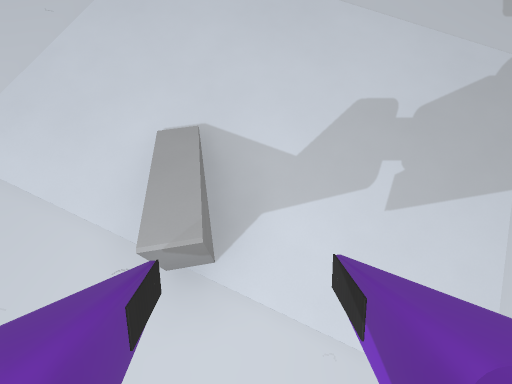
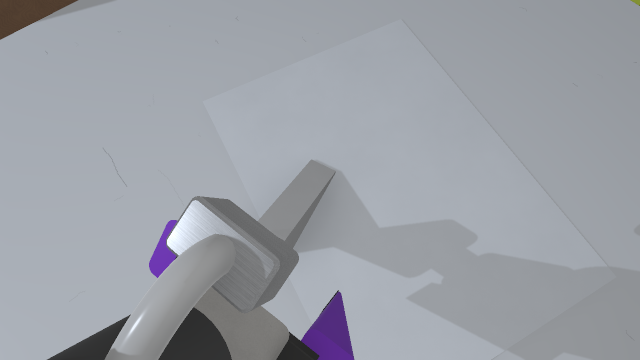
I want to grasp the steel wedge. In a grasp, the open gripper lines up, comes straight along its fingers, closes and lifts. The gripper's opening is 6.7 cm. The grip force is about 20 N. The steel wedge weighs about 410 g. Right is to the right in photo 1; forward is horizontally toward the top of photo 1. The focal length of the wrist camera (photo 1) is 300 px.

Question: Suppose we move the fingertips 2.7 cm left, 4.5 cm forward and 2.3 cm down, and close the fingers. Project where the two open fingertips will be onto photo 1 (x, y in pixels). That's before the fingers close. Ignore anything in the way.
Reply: (131, 191) and (261, 188)

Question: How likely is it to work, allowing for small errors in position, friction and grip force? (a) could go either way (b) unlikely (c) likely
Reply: c

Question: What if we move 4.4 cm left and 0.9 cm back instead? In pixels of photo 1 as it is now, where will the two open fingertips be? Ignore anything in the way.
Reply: (37, 302) and (219, 295)

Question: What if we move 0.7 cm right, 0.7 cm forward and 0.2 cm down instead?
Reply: (182, 259) and (347, 254)

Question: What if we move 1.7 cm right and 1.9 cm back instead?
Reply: (200, 330) and (382, 323)

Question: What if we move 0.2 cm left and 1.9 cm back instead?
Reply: (147, 330) and (331, 323)

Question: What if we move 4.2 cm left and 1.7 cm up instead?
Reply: (19, 269) and (223, 262)
